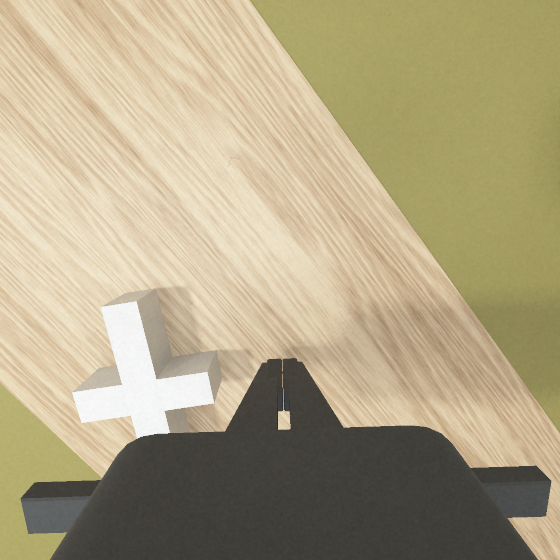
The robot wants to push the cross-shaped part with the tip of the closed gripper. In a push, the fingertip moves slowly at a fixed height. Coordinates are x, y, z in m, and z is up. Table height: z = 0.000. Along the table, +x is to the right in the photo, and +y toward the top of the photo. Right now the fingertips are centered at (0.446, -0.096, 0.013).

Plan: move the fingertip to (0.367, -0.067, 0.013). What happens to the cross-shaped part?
It slides, and turns counterclockwise by about 30° (seen from above).

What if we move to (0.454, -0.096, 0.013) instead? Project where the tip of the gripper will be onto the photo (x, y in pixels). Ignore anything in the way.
(298, 366)

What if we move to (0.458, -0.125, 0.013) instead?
(305, 421)

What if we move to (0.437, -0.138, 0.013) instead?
(262, 445)
